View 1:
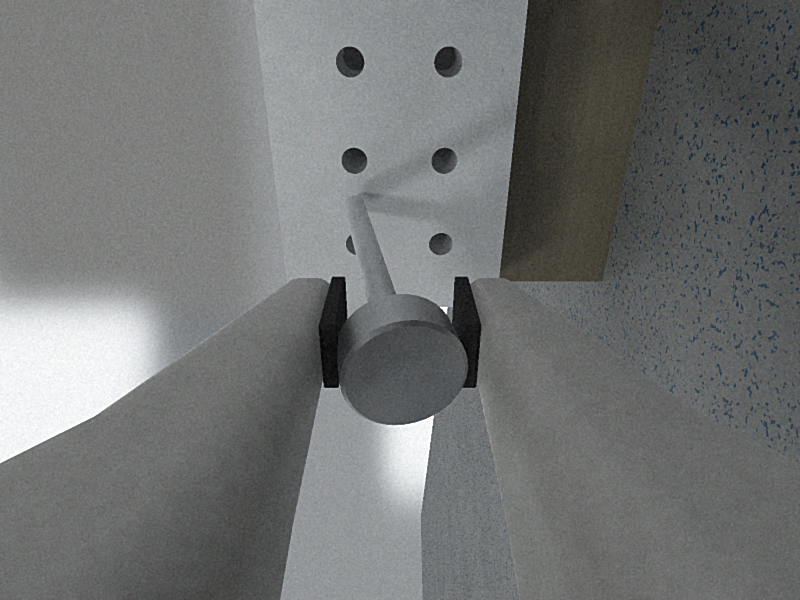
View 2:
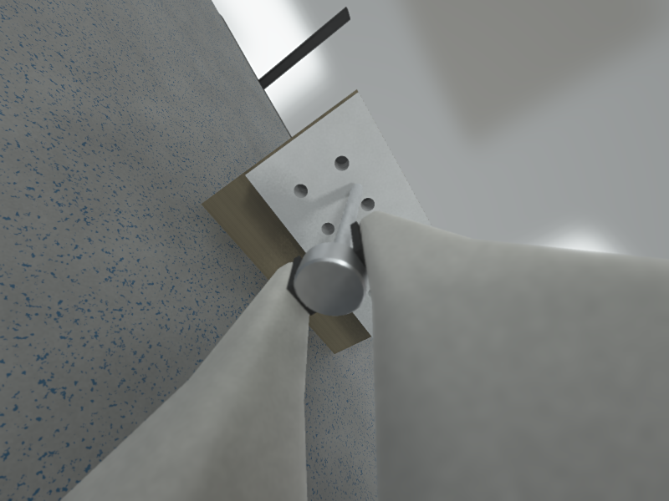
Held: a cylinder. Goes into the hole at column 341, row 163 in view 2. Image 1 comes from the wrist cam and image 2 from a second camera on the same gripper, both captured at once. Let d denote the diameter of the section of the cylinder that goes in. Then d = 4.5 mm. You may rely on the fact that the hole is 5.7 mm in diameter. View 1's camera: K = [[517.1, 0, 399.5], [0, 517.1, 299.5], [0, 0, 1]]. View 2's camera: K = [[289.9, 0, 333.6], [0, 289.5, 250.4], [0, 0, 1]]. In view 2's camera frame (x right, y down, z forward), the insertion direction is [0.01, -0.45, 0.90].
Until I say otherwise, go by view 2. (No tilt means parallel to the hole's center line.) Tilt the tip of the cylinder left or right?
Left
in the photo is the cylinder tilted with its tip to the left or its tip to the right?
right
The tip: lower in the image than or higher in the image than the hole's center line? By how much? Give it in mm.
9.0 mm lower
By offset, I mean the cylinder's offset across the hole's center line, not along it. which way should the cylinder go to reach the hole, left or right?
left
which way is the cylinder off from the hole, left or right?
right
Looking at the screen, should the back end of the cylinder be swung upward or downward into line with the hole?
upward
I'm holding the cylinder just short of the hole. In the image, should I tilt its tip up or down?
Down
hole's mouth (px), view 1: (357, 244)
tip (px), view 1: (354, 204)
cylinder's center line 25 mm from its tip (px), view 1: (367, 250)
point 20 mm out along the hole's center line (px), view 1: (350, 282)
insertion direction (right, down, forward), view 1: [0.00, -0.49, 0.87]
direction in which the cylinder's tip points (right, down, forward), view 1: [-0.17, -0.48, 0.86]
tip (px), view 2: (357, 188)
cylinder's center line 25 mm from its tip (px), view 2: (349, 215)
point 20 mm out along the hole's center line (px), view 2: (342, 174)
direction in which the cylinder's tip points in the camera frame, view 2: [0.16, -0.52, 0.84]
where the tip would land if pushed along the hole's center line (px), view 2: (356, 186)
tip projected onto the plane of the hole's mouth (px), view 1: (355, 200)
